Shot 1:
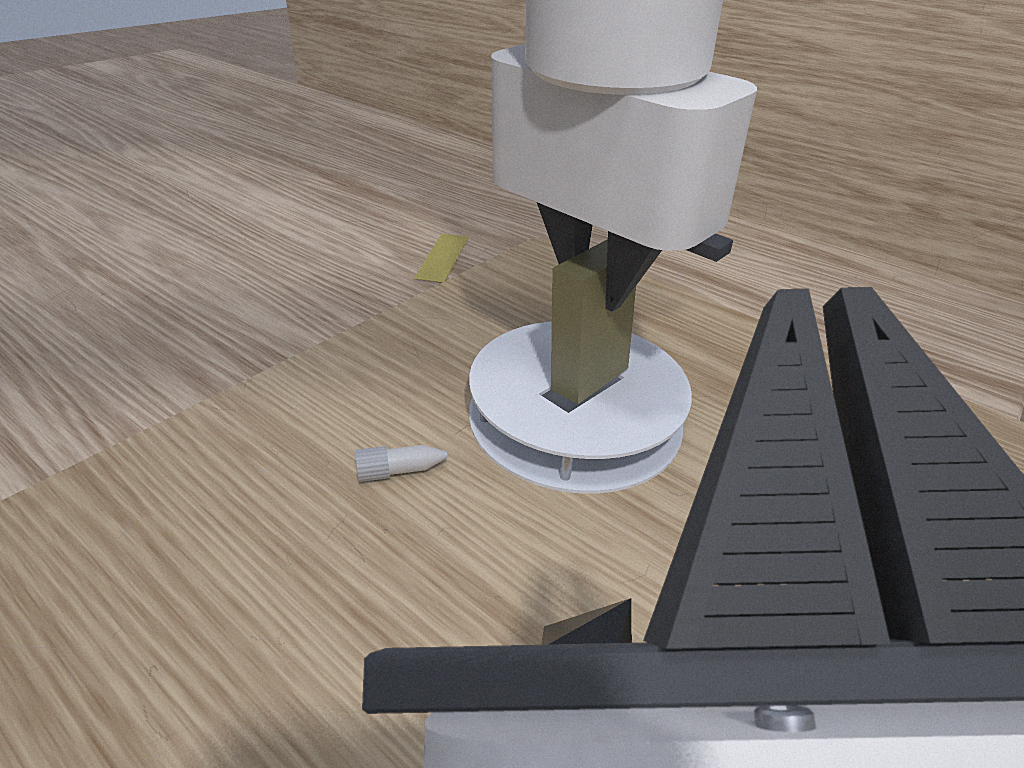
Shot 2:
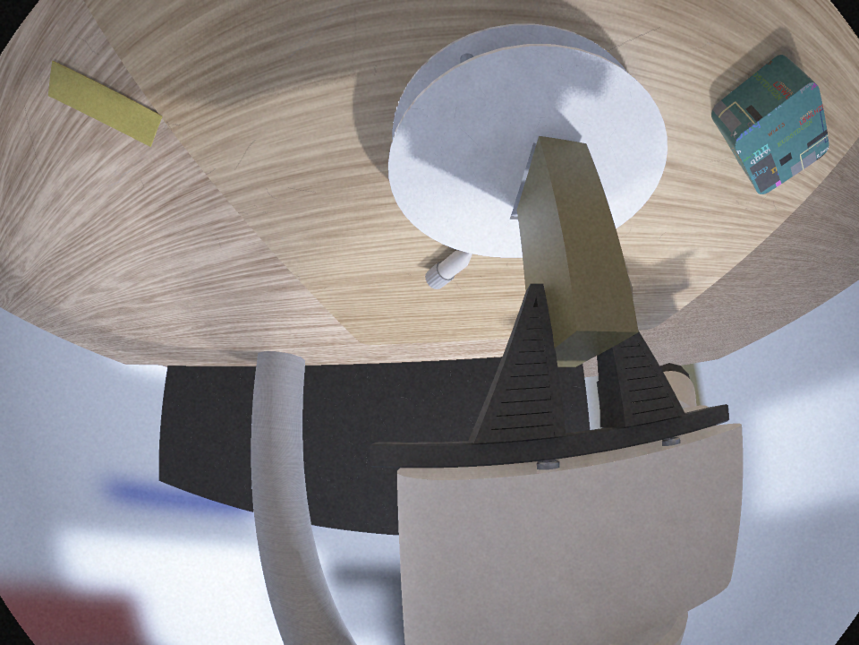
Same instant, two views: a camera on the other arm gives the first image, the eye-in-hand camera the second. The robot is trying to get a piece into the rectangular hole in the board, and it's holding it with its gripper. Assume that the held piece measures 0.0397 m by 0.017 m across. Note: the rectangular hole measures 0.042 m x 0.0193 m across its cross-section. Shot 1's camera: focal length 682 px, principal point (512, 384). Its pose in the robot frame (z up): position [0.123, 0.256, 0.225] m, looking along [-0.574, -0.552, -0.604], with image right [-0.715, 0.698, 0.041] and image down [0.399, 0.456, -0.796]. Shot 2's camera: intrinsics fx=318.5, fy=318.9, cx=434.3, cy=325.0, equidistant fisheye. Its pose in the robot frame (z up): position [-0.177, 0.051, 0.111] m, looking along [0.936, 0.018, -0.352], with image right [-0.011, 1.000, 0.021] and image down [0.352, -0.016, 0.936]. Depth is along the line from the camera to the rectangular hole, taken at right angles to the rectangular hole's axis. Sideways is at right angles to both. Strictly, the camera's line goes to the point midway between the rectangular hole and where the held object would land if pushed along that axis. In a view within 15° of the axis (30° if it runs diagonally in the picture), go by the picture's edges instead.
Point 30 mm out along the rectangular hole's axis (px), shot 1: (589, 334)
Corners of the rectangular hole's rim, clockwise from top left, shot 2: (533, 142), (584, 150), (550, 221), (509, 219)
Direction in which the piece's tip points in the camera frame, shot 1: [0.02, 0.80, 0.59]
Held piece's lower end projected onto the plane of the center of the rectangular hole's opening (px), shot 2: (547, 177)
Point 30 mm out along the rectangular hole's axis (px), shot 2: (561, 250)
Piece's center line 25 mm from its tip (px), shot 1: (592, 335)
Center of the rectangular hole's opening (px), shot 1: (582, 385)
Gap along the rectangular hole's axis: 1.3 mm

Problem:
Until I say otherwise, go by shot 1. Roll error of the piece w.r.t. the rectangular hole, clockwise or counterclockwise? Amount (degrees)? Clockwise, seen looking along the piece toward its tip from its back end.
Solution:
2° counterclockwise

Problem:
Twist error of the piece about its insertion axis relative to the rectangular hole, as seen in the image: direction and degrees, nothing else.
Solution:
counterclockwise 2°
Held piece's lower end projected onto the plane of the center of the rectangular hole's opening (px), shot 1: (589, 380)
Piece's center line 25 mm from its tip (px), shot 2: (560, 233)

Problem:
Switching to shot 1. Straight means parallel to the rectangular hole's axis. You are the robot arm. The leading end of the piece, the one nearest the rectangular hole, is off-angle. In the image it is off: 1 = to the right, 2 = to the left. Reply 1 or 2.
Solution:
1

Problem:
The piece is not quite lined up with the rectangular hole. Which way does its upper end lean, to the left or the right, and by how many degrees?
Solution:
To the left, 4°
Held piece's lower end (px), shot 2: (548, 179)
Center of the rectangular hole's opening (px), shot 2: (543, 187)

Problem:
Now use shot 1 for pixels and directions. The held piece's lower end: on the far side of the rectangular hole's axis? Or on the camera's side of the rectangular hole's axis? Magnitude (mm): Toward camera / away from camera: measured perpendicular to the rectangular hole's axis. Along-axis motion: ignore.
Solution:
4.6 mm to the far side

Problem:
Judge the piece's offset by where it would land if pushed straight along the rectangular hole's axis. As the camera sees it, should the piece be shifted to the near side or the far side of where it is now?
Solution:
the near side

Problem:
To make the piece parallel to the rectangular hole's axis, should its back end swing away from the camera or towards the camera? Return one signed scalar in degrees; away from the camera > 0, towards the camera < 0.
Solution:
0
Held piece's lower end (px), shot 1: (590, 378)
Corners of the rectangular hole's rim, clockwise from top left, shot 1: (538, 393), (595, 360), (624, 377), (568, 413)
